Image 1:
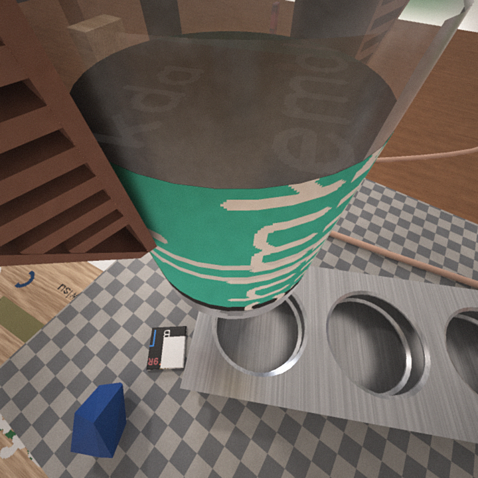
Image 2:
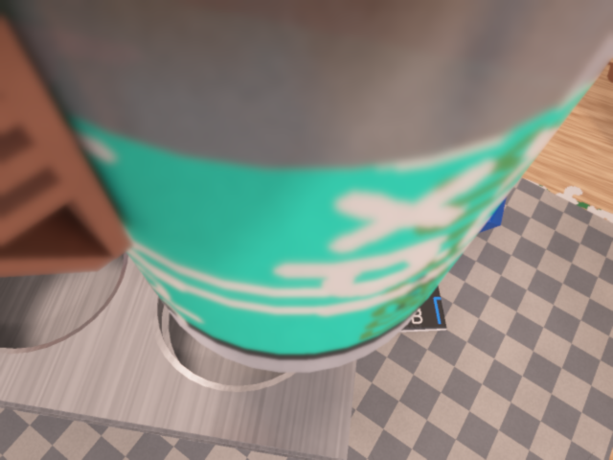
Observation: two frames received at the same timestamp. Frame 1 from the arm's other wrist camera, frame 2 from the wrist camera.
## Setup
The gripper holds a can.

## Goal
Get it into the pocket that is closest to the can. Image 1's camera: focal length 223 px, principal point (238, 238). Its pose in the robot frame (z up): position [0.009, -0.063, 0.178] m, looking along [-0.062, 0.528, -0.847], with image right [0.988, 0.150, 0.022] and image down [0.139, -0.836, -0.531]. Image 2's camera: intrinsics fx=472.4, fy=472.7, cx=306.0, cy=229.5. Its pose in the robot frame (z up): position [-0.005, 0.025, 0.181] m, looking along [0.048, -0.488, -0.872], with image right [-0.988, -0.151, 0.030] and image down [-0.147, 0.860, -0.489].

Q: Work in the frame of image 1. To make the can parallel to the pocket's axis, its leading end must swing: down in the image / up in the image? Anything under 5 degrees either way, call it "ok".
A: ok
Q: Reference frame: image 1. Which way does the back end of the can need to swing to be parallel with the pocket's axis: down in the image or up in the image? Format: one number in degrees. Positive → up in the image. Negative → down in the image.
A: -1
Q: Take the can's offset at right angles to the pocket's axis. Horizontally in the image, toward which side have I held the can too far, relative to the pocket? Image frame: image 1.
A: The left.
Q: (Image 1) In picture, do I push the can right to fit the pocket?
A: Yes
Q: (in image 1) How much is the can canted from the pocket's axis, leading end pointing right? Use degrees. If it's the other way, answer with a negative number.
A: 0
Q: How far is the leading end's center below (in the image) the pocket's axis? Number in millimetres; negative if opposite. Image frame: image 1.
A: -12.5
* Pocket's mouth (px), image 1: (260, 320)
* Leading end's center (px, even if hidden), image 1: (234, 249)
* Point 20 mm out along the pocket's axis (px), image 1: (263, 312)
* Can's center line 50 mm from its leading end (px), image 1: (234, 128)
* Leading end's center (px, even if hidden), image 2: (294, 229)
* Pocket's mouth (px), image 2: (243, 296)
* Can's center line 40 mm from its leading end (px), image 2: (297, 72)
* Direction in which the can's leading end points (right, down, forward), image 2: [-0.03, 0.47, 0.88]
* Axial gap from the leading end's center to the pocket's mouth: 68.0 mm
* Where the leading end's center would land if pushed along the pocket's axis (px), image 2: (292, 333)
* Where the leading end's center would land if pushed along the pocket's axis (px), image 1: (234, 300)
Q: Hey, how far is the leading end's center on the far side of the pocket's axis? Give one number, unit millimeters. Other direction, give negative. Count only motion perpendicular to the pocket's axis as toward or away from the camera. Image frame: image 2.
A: -15.0
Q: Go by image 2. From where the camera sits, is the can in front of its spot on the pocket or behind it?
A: in front
